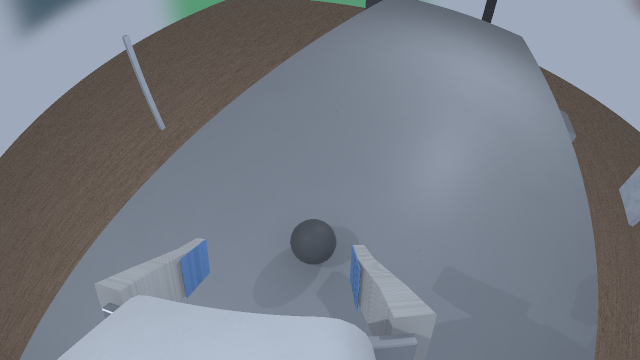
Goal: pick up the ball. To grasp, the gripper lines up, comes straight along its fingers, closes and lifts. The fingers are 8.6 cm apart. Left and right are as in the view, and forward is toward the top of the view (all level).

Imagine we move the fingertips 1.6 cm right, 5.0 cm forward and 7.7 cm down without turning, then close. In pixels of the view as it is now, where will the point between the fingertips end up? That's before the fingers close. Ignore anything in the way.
(309, 241)

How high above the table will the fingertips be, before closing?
2.7 cm

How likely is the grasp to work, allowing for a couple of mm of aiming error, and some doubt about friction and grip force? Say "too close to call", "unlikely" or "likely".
likely

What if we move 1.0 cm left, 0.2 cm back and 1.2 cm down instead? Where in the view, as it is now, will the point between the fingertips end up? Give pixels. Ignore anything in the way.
(262, 270)

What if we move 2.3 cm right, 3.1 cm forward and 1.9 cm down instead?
(316, 230)
